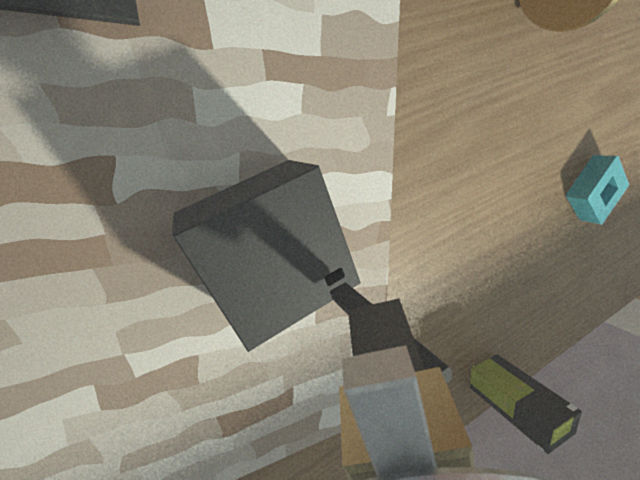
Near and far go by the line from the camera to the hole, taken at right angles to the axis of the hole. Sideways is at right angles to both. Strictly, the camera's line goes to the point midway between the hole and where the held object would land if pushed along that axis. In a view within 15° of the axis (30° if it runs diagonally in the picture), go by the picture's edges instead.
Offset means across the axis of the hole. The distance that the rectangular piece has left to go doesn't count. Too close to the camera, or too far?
Too far.

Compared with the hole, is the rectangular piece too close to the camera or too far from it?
Too far

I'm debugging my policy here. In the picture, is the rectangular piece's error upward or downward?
Downward

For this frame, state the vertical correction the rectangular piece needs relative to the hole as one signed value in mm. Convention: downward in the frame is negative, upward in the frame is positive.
+3.5 mm

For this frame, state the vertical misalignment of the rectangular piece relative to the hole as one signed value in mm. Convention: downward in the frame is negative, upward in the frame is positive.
-3.5 mm
